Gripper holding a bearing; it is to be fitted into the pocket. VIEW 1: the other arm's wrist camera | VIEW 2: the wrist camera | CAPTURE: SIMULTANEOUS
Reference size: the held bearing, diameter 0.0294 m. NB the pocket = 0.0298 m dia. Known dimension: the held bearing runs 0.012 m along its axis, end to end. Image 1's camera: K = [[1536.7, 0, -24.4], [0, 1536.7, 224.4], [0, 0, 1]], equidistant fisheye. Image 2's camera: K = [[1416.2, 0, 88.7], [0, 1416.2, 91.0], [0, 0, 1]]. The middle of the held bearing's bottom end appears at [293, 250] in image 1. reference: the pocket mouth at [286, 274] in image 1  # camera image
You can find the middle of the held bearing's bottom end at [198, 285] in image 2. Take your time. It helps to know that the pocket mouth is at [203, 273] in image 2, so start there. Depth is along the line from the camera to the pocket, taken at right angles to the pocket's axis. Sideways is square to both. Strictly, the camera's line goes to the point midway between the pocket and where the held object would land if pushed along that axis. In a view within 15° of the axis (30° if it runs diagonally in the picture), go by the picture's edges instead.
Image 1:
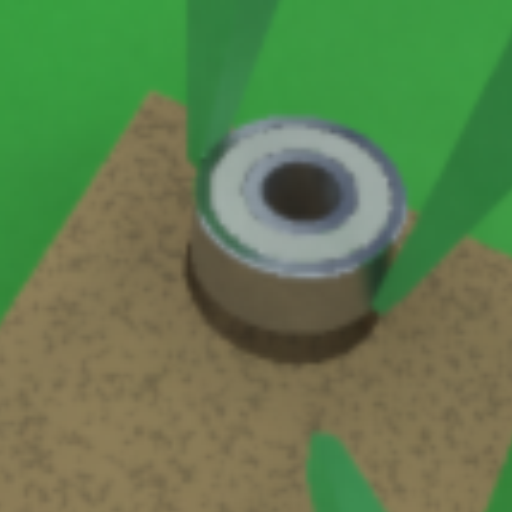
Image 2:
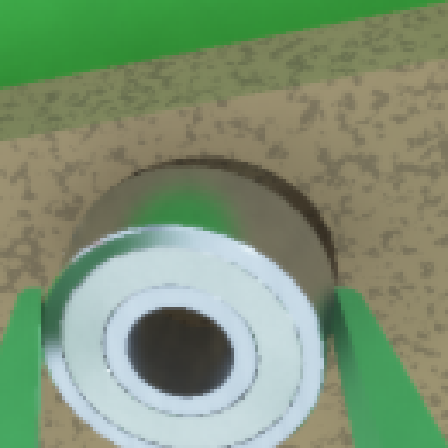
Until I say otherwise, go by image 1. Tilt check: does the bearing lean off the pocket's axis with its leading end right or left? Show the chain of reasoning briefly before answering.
Leading end at [293, 250]
10 mm back along its center line: [299, 203]
If it were straight, that would be at [309, 209]
The difference has a component of 11.2 px left
At about 7.3 px/mm, that's 11.2 / 7.3 = 1.5 mm
Its rear end leans asin(1.5 / 10) = 9° that way, so its leading end points right
So: Right
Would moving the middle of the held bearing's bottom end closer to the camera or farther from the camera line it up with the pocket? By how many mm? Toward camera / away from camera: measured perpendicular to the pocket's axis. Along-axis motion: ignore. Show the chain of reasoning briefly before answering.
Image 1: leading end at [293, 250], pocket at [286, 274]
Image 2: leading end at [198, 285], pocket at [203, 273]
Let g be the gap along the axis, d the offset away from image 1's camera, and s the offset to the right in image 1
s ≈ -0.3 mm
In image 1 it looks 3.6 mm out along the axis: 0.58 g + 0.81 d = 3.6
In image 2 it looks 1.2 mm out along the axis: 0.55 g - 0.81 d - 0.22 s = 1.2
Solving: g = 4.2 mm, d = 1.4 mm
So: 1.4 mm closer
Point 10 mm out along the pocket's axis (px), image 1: [301, 235]
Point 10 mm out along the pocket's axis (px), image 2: [204, 325]
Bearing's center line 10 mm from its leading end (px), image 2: [183, 338]
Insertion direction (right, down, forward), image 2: [0.06, -0.43, 0.90]
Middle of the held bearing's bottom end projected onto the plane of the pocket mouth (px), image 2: [197, 264]
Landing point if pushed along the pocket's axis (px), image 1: [287, 266]
